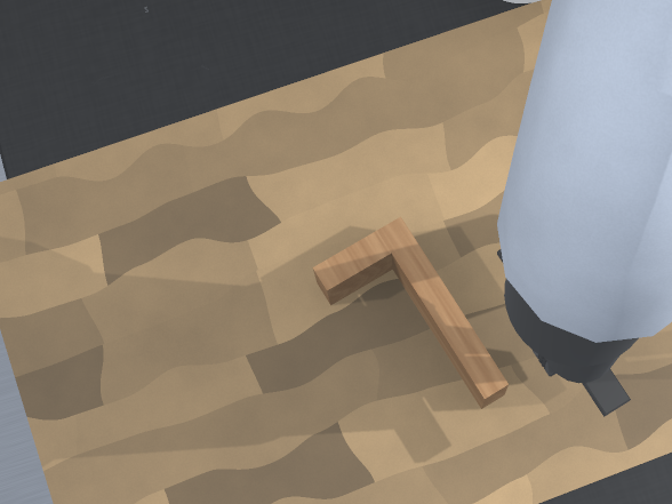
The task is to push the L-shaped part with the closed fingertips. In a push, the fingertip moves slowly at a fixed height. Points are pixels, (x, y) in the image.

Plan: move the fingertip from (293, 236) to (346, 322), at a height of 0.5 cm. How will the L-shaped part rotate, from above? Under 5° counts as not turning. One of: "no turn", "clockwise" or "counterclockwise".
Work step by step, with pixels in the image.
In the image, it goes mostly down.
The center of mass is at (417, 301). Projected to the push's height, it's at (417, 306).
The push's line passes left of the center of mass.
Pushing down, left of the center of mass, turns it counterclockwise.
Answer: counterclockwise
